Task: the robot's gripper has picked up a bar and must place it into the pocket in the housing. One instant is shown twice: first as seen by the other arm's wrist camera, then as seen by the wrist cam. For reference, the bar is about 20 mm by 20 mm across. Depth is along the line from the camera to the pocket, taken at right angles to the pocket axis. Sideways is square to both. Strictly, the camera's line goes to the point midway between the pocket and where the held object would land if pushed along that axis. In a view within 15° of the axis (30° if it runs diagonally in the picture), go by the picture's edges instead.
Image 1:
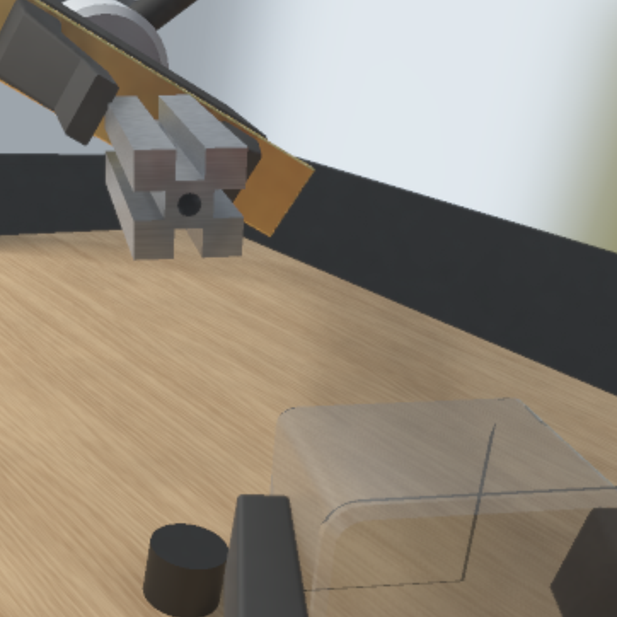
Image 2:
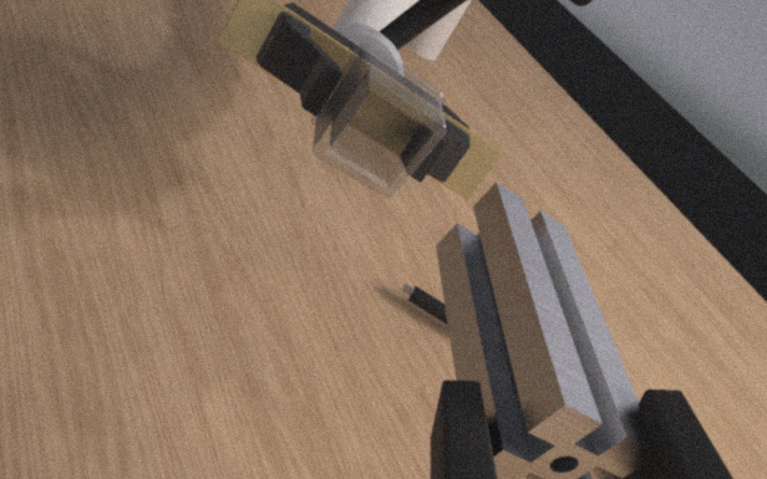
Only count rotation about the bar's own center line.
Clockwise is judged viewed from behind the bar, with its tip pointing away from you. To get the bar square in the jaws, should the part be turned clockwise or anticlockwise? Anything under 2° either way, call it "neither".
Anticlockwise
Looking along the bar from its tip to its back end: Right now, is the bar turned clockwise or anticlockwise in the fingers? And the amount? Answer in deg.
31° anticlockwise
